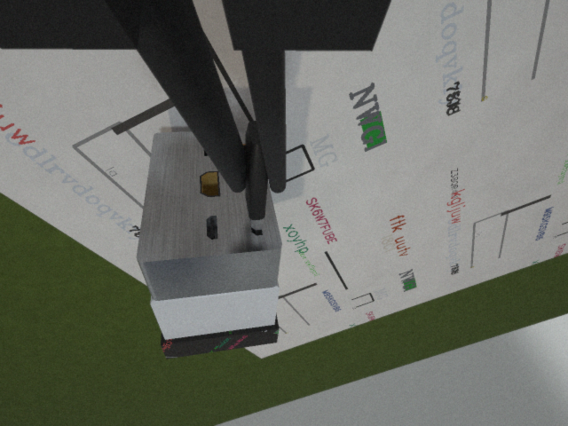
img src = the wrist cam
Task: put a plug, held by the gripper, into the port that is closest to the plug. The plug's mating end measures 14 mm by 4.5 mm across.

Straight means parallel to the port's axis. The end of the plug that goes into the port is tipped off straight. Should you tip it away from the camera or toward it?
toward
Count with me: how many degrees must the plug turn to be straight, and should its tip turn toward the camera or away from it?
4.8 degrees, toward the camera.
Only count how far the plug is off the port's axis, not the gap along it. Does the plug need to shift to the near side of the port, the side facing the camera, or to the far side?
near
